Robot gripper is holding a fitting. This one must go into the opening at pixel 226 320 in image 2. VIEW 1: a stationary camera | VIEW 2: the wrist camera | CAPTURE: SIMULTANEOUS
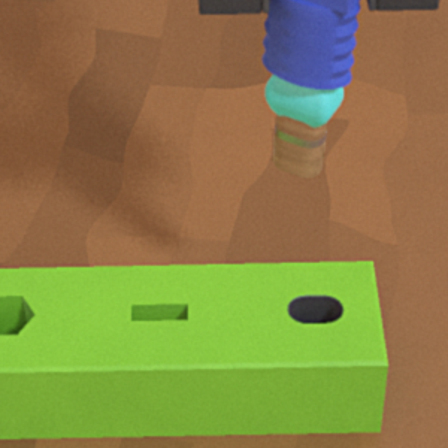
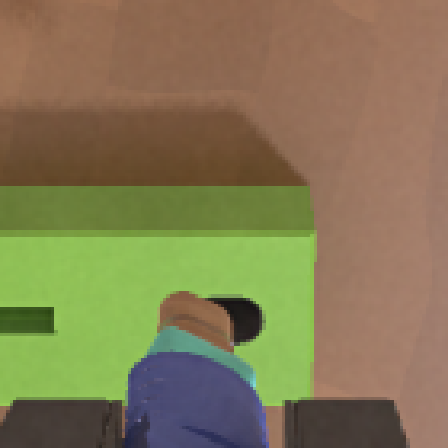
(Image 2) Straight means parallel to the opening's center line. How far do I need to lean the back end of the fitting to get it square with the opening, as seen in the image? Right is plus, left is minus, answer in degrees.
-2°

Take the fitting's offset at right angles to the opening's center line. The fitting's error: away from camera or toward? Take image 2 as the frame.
Toward the camera.

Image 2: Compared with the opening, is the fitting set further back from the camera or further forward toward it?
Further forward

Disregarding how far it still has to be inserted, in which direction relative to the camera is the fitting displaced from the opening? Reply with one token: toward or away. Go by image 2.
toward

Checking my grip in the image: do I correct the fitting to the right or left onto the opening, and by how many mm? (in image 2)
Right, 4 mm

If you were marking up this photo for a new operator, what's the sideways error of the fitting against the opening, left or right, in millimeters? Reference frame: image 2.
Left, 4 mm

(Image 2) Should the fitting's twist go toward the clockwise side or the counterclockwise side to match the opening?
counterclockwise

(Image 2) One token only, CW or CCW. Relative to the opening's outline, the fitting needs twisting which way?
CCW
